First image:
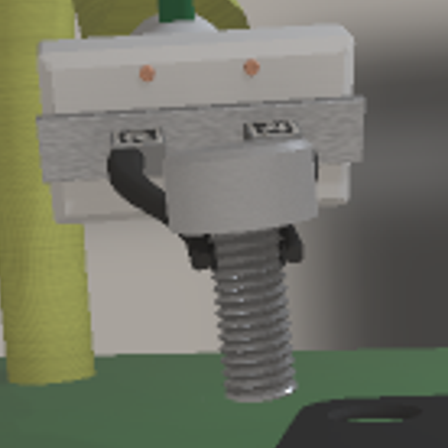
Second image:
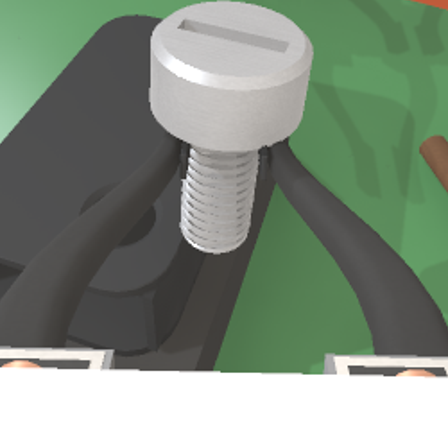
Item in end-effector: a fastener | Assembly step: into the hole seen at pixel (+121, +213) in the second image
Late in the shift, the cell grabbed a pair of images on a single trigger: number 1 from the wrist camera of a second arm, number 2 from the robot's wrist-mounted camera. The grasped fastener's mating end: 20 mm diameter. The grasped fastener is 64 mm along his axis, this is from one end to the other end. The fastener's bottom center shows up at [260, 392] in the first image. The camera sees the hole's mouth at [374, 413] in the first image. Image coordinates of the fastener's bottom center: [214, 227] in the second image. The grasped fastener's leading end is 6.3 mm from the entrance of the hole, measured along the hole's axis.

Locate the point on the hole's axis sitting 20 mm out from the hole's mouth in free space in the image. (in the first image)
[372, 337]
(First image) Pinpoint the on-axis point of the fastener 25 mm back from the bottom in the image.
[251, 300]
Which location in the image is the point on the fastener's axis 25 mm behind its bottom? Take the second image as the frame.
[221, 161]
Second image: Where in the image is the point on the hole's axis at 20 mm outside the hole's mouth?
[115, 168]
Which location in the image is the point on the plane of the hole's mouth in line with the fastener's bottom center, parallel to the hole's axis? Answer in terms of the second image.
[214, 241]
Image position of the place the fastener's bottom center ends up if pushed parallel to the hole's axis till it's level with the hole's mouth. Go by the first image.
[262, 415]
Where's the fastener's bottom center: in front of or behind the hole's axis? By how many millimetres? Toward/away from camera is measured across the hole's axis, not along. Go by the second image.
13.0 mm in front
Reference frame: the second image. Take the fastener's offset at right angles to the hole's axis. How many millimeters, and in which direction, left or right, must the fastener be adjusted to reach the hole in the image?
27.1 mm, left
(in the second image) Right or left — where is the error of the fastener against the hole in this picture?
Right
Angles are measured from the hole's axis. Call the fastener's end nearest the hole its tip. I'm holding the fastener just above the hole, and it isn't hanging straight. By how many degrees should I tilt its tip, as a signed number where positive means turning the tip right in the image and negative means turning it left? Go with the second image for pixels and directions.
4°
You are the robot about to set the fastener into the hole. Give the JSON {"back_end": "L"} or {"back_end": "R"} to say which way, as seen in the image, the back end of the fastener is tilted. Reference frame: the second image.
{"back_end": "R"}
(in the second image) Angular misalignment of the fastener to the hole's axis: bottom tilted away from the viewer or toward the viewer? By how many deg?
5° toward
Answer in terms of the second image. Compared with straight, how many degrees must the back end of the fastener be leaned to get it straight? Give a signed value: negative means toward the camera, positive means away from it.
-5°
